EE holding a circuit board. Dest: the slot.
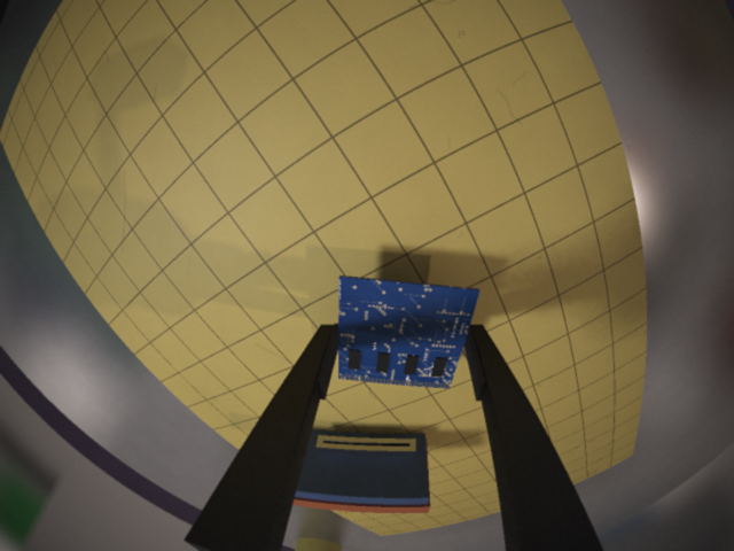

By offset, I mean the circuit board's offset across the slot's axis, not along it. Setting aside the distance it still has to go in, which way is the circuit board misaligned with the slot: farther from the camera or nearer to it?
Nearer
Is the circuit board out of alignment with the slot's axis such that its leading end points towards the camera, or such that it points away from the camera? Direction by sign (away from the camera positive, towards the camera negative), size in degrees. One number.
+2
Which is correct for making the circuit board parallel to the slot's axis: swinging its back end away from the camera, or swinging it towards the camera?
Away
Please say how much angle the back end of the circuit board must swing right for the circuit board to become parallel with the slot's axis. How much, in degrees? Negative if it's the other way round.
-5
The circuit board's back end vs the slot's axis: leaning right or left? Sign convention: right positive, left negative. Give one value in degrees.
+5
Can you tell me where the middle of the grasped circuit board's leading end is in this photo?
(394, 383)
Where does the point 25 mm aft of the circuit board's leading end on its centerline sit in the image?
(400, 349)
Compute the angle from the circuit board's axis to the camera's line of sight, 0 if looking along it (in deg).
41
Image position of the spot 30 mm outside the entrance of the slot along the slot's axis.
(364, 418)
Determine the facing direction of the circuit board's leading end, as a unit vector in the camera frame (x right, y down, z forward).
[-0.05, 0.86, 0.50]
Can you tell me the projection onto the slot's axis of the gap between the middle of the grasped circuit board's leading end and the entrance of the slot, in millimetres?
67.6
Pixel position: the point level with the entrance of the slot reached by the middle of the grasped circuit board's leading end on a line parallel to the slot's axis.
(391, 450)
